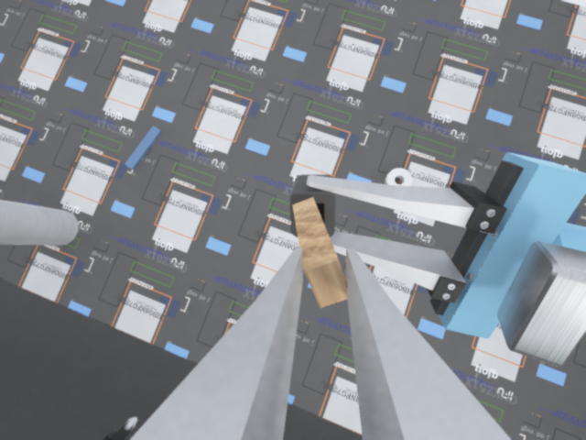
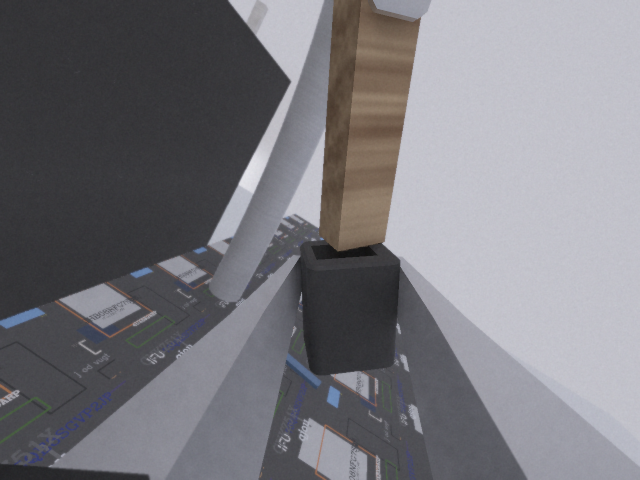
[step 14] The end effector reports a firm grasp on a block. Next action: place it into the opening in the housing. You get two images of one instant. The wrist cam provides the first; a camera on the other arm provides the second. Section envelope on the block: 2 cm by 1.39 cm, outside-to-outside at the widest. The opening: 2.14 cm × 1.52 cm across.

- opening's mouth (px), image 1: (312, 218)
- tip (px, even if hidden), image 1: (308, 214)
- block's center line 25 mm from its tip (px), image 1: (312, 229)
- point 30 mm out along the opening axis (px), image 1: (310, 239)
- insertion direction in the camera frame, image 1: [0.10, -0.41, 0.91]
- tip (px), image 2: (351, 240)
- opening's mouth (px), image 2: (342, 250)
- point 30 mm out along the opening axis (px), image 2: (343, 165)
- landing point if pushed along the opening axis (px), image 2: (351, 247)
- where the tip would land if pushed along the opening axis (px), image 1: (308, 212)

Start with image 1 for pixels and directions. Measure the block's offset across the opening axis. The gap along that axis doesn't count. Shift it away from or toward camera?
Away

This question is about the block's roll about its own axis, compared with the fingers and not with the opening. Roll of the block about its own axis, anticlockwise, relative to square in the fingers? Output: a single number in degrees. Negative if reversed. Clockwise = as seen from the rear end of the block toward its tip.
+20

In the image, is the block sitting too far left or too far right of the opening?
Left

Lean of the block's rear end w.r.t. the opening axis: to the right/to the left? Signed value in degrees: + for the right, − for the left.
+9

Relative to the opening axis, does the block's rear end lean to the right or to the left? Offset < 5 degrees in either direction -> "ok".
right

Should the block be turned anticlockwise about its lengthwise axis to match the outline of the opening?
no

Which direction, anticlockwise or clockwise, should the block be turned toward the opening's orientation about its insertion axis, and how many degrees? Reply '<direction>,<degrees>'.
clockwise,19

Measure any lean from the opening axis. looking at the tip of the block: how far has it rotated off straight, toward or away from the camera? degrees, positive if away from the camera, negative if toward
+4°

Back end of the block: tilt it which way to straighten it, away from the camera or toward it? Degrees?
Away from the camera, 4°

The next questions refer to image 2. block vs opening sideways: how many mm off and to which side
3 mm, right

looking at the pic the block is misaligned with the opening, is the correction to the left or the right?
to the left
